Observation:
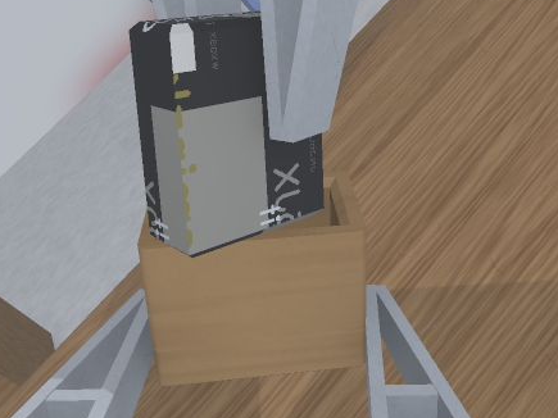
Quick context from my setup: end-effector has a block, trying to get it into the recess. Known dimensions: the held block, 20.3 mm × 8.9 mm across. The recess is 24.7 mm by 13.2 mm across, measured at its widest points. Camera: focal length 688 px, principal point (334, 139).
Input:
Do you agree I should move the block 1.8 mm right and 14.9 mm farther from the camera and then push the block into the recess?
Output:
No. Tilt the block's tail end 8° closer to the camera, pivoting on its leading end. Twist it 36° clockwise, as seen from its tail end. Then make that move, and slide it straight in.
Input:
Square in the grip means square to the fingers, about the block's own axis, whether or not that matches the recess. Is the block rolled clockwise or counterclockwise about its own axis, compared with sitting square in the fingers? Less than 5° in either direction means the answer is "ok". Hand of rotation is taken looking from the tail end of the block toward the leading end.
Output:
Clockwise
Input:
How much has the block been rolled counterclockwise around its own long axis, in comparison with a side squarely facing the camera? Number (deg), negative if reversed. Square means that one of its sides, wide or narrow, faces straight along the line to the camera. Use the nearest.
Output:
+34
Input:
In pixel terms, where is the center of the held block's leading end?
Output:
(241, 227)
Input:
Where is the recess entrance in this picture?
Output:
(252, 205)
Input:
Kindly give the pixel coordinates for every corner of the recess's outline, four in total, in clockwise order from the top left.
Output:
(172, 192), (329, 180), (340, 220), (163, 235)
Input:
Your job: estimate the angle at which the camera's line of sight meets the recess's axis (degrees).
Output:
62°
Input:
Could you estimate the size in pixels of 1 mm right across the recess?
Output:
6.8
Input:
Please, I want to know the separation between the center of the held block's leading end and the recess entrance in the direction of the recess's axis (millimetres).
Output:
4.9 mm
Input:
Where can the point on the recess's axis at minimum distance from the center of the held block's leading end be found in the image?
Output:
(250, 175)
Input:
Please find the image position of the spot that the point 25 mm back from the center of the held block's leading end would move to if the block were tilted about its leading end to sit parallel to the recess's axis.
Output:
(224, 32)
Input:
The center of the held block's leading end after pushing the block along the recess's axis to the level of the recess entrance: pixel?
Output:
(243, 260)
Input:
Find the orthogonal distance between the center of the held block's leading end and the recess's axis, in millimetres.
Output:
15.0 mm
